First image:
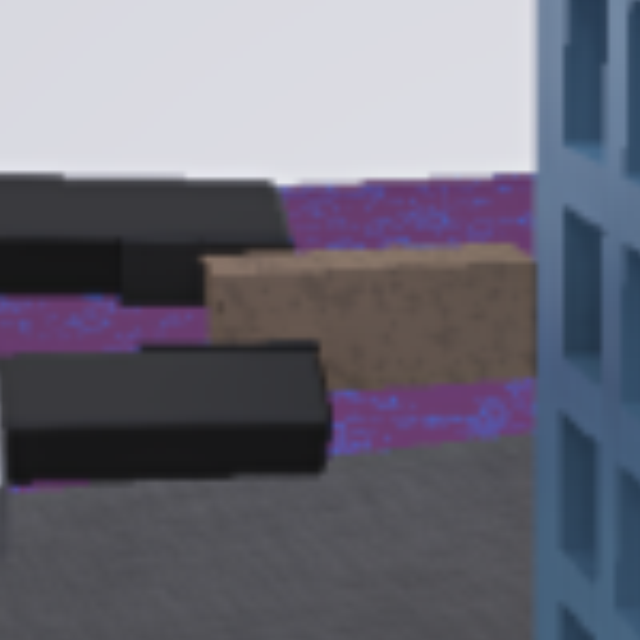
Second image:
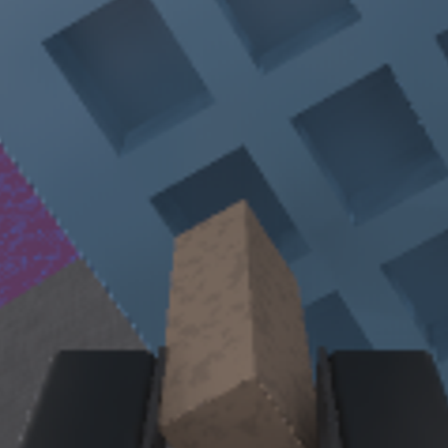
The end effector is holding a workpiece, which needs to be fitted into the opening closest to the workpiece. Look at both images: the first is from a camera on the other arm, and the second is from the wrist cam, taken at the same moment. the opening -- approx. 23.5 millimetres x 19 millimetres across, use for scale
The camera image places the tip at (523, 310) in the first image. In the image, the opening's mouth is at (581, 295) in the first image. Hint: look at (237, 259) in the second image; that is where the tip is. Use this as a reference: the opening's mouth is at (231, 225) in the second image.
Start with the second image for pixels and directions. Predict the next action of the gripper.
It's lined up and straight, so guide it straight in.
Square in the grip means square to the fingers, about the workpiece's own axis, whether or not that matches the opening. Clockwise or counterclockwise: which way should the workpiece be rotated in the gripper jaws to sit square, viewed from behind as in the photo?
Clockwise
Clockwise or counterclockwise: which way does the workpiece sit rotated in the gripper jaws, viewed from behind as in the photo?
Counterclockwise
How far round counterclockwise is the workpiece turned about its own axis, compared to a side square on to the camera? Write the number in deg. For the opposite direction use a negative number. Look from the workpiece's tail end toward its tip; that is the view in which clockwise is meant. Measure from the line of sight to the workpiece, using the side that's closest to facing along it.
29
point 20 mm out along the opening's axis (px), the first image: (452, 301)
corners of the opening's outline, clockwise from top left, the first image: (563, 204), (603, 229), (600, 388), (561, 356)
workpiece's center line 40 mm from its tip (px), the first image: (254, 324)
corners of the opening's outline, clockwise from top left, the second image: (148, 198), (243, 144), (312, 251), (219, 302)
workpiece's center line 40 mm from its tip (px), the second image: (243, 423)
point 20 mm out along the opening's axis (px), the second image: (232, 285)
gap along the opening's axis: 9.1 mm
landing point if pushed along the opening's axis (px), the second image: (236, 233)
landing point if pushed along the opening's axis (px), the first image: (581, 307)
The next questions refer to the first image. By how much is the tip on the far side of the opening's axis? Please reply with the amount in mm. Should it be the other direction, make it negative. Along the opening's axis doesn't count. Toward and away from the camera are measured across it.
0.5
